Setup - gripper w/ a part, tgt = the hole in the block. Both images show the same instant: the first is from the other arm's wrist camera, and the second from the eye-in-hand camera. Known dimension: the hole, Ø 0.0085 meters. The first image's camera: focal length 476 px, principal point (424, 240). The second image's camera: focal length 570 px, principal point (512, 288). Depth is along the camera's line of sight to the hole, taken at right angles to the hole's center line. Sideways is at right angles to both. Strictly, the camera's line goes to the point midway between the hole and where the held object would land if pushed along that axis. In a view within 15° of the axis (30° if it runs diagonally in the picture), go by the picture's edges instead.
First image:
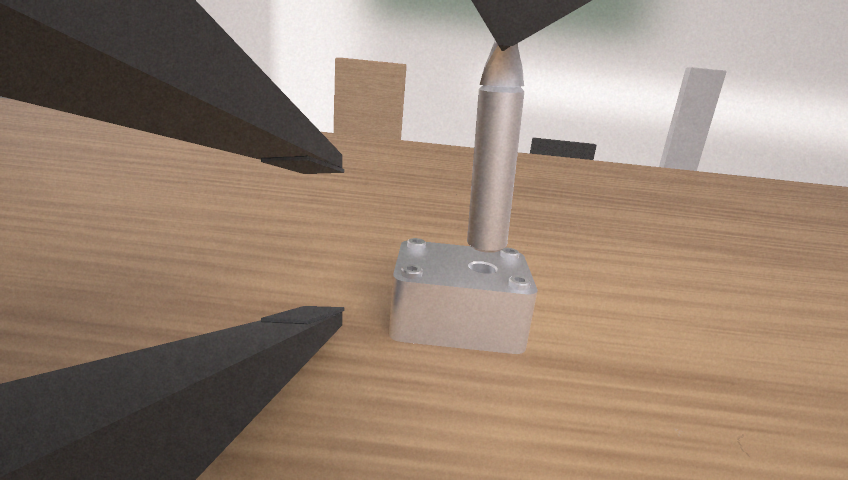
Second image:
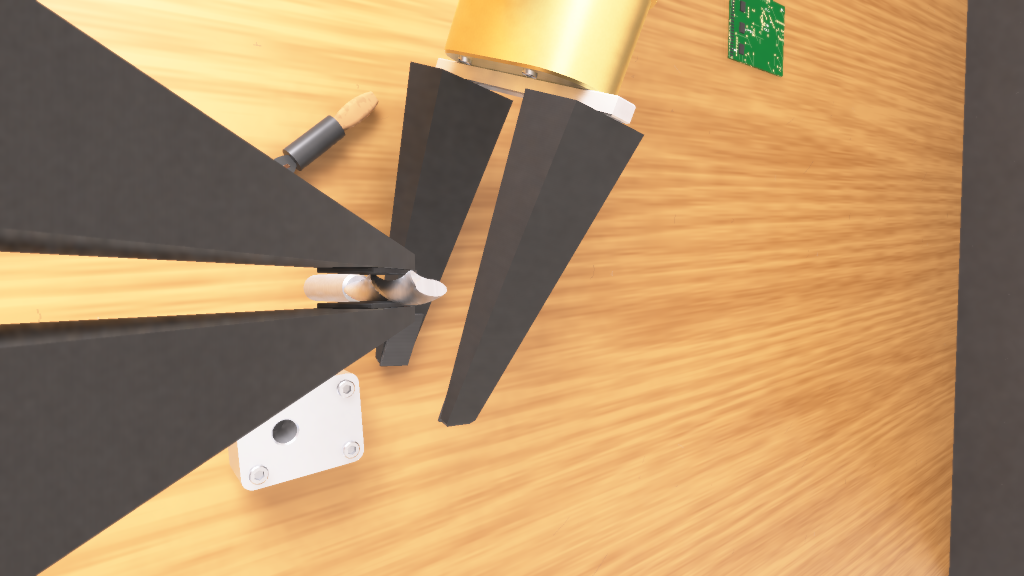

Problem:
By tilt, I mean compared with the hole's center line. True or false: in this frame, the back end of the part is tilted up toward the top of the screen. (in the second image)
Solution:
True
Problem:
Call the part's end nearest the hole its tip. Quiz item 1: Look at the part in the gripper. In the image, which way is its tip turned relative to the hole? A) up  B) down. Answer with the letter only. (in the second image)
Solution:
B
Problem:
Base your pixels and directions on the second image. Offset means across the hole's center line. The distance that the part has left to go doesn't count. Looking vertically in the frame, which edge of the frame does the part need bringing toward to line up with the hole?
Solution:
The bottom edge
